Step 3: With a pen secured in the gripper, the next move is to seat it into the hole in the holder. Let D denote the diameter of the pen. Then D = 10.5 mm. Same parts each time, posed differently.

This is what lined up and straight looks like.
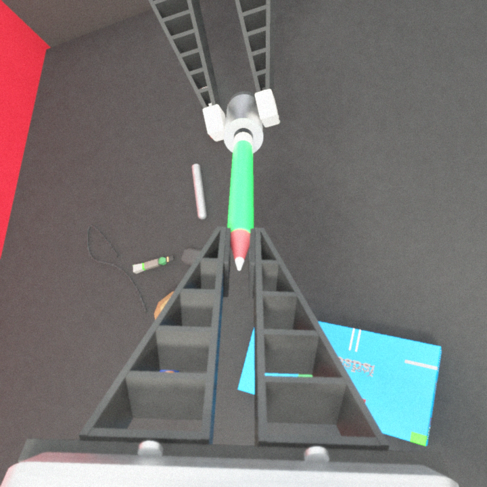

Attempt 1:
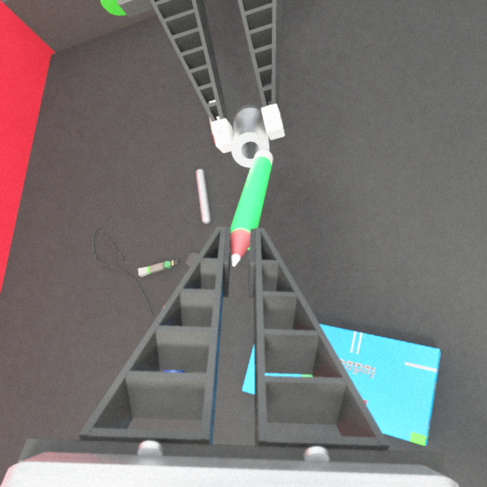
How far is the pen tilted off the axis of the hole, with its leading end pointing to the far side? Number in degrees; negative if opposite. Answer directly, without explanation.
6

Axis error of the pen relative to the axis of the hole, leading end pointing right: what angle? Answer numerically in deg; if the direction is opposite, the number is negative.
6

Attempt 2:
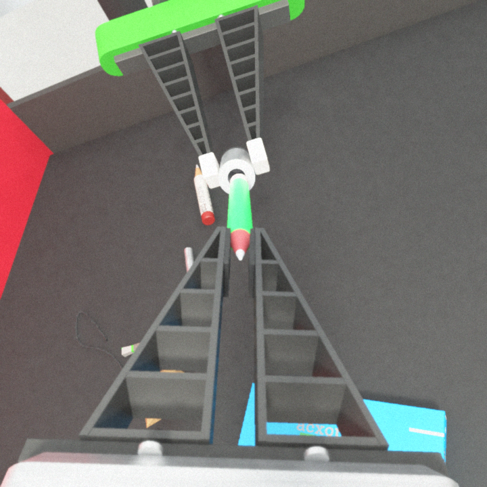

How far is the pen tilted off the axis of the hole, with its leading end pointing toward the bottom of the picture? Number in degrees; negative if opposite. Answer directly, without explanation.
0

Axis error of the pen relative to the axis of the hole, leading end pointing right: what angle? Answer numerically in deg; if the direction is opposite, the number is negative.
0

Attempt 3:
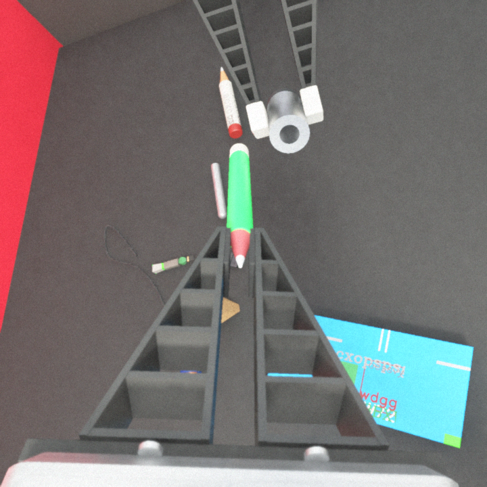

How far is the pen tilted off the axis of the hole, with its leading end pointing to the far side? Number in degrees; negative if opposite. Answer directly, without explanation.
4

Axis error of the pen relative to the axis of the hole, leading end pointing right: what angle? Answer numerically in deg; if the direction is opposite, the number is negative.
-2

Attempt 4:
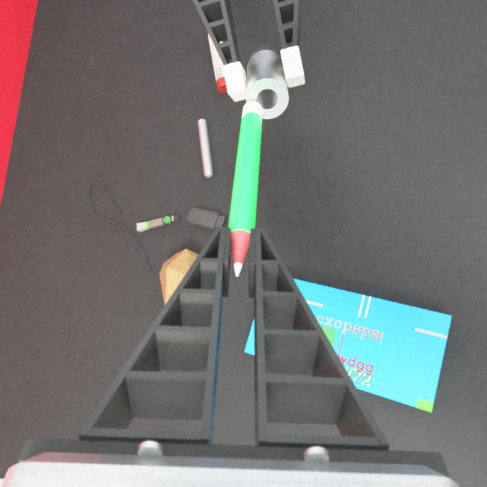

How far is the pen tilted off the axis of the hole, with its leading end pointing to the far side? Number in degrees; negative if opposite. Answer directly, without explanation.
-5

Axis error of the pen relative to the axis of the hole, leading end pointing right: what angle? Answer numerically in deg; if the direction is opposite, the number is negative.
3

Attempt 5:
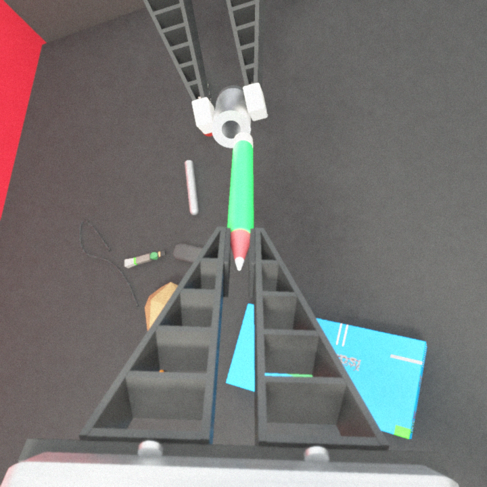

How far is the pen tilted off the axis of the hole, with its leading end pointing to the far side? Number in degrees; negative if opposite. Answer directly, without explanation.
0

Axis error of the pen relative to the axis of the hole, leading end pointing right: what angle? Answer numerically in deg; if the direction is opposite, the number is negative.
0

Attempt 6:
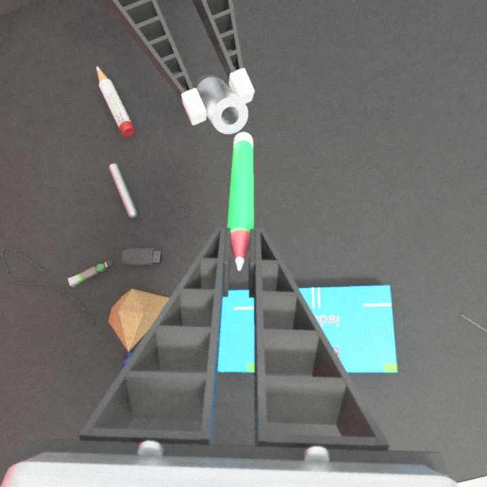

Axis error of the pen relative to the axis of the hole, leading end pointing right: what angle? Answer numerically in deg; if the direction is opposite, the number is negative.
19

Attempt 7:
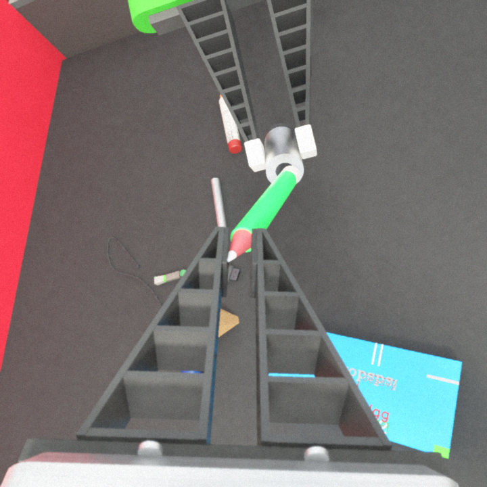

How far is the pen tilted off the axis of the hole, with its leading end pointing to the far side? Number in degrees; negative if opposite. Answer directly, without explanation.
14

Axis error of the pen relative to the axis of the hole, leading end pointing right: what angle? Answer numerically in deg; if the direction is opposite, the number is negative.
13
